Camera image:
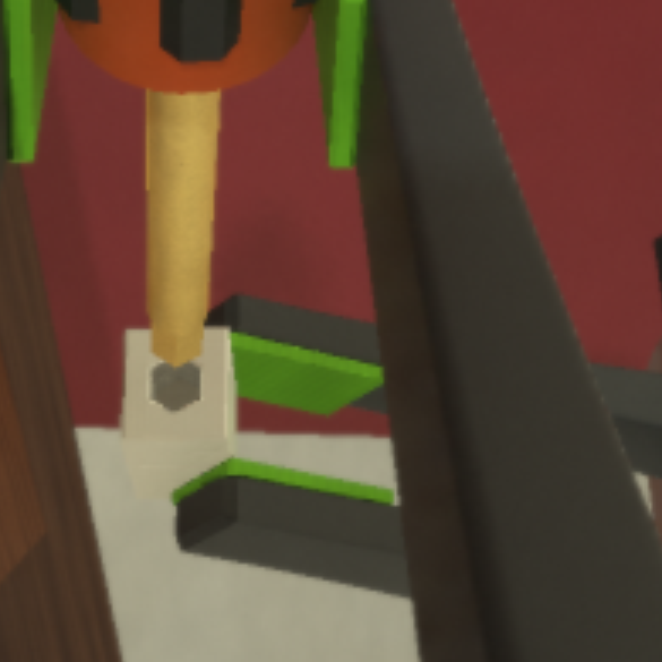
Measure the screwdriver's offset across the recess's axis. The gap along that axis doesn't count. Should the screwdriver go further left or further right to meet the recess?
left

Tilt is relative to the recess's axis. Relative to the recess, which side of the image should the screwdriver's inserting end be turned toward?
Right

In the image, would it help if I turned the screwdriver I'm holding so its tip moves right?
Yes

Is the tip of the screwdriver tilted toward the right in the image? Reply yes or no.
no
